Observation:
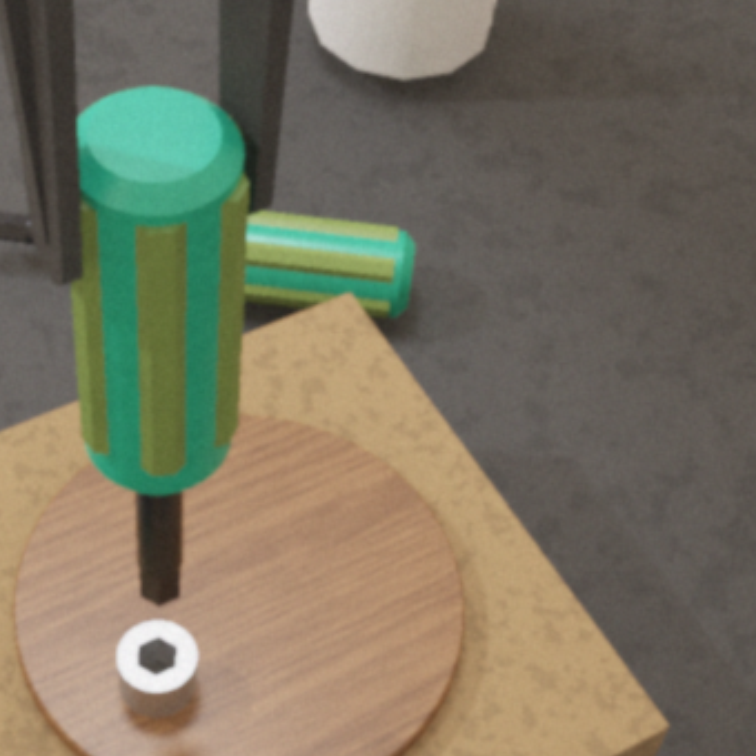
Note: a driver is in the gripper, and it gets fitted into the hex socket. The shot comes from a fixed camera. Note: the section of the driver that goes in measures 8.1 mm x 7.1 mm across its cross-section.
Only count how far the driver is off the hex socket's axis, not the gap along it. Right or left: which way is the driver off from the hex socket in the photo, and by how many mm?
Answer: Right, 0.8 mm

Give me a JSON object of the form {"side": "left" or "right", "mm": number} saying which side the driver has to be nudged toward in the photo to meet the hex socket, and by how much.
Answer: {"side": "left", "mm": 0.8}

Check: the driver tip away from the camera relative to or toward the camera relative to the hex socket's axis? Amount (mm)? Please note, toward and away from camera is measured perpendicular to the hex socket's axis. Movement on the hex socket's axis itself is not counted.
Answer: Toward, 1.6 mm

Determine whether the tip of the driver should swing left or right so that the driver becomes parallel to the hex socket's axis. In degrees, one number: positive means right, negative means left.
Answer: 0.0

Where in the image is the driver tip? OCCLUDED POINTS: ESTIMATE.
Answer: [160, 588]

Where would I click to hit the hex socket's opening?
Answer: [157, 655]

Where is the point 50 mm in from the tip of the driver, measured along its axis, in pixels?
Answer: [158, 424]

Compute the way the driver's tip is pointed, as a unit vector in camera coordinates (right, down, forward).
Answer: [-0.06, 0.62, 0.78]

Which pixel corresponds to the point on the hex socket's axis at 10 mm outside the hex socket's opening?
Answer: [156, 629]

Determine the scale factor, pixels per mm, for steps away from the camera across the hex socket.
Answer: 4.6

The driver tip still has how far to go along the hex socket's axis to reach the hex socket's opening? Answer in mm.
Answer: 27.6 mm

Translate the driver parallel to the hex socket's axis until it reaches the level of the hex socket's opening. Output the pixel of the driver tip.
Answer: [161, 663]
